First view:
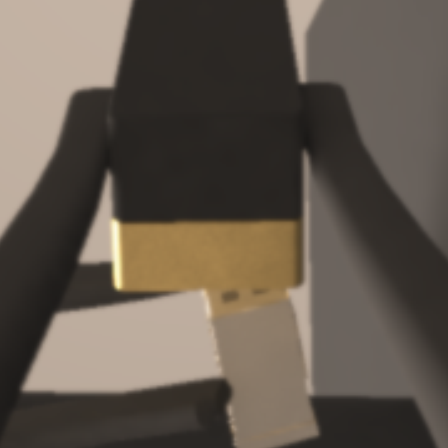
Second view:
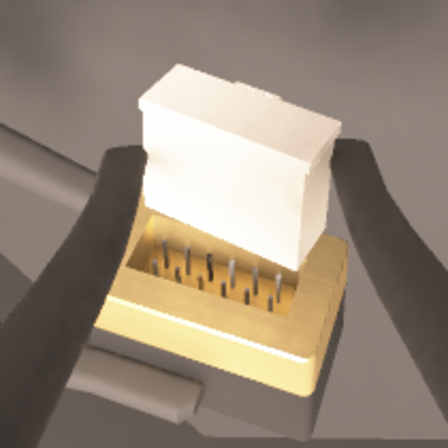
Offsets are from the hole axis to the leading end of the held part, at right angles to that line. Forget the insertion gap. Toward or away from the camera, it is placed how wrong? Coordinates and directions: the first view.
Too far away from the camera

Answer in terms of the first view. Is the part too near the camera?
No

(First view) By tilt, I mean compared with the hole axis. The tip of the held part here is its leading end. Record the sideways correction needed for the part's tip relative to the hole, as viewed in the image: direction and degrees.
Right, 10°

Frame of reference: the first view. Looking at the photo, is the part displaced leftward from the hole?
No

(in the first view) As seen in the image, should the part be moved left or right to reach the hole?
Left
